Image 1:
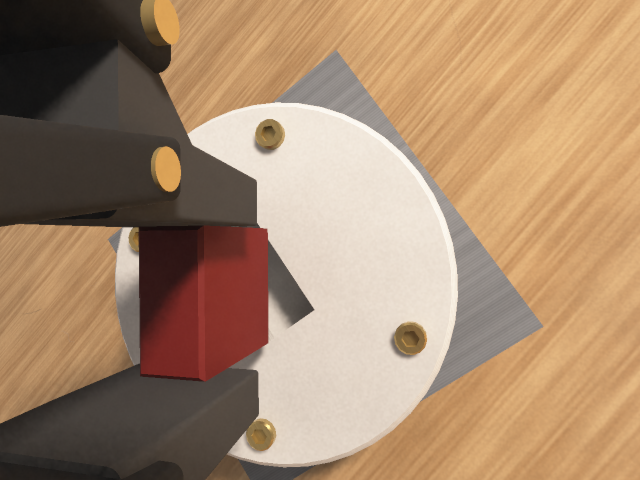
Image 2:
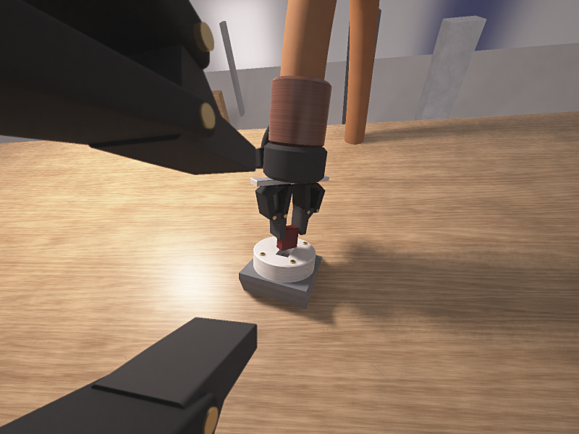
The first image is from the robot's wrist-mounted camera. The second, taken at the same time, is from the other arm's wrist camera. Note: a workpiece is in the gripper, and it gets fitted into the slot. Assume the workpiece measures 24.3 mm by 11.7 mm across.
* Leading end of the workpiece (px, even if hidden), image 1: (244, 284)
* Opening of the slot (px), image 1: (249, 275)
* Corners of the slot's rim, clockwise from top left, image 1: (189, 244), (243, 201), (314, 309), (256, 350)
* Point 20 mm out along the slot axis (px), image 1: (205, 282)
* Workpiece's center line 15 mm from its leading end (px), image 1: (210, 293)
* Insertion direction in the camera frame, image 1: [0.26, 0.01, 0.97]
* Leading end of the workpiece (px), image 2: (286, 247)
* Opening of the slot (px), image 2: (285, 250)
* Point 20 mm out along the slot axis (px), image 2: (286, 236)
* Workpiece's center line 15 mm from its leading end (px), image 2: (287, 237)
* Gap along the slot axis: 4 mm
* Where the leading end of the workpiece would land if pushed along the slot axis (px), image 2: (286, 250)
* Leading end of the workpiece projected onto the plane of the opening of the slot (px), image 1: (251, 283)

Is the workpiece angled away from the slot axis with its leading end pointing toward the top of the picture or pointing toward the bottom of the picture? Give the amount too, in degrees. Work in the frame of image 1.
1 degree up

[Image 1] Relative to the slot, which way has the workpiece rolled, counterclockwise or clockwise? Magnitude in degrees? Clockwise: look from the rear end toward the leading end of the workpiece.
35 degrees clockwise

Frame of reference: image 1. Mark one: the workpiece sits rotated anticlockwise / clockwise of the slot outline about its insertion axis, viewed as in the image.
clockwise

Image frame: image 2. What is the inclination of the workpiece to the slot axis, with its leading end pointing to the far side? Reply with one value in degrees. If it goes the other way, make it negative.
-1
